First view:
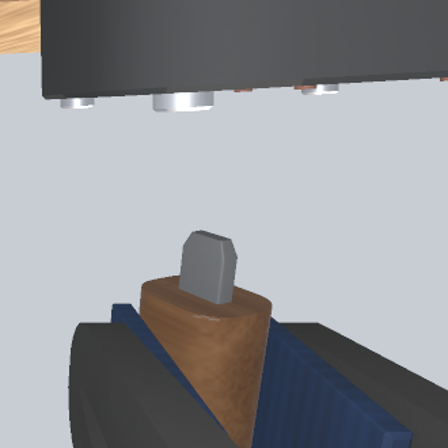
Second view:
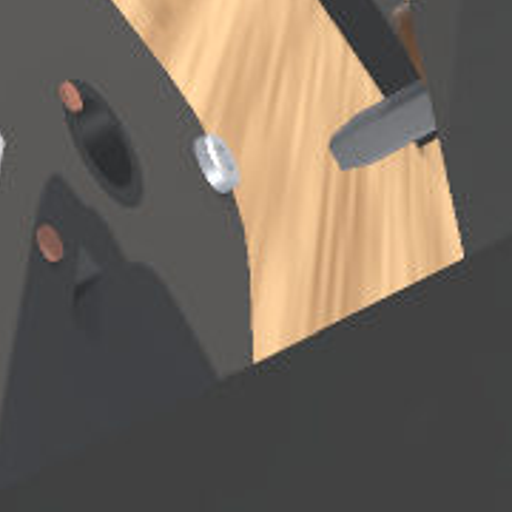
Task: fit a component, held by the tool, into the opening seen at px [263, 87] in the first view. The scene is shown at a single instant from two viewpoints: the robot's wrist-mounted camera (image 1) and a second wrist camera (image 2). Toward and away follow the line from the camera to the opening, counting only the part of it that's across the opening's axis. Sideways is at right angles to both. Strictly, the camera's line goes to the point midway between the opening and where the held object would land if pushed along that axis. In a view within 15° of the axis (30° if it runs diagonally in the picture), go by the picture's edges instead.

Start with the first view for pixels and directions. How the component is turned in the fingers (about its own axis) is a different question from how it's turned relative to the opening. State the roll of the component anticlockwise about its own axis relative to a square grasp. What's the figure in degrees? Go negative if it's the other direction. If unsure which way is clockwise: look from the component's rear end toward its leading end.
-26
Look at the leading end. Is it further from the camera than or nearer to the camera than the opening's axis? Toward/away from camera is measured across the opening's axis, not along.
Further
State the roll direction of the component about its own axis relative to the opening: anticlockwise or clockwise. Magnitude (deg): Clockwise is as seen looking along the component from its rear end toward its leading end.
Clockwise, 26°
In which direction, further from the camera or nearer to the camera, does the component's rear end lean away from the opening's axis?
Further
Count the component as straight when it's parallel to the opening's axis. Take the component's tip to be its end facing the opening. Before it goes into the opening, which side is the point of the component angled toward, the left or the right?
It's angled toward the right.
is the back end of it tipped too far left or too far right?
left
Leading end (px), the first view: (211, 235)
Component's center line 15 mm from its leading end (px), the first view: (196, 361)
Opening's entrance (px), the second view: (88, 294)
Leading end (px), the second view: (337, 152)
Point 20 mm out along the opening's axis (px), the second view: (393, 134)
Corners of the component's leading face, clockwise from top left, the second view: (333, 134), (346, 158), (342, 171), (327, 146)
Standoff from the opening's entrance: 15.3 mm
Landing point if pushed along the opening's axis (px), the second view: (119, 267)
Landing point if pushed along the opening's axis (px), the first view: (216, 90)
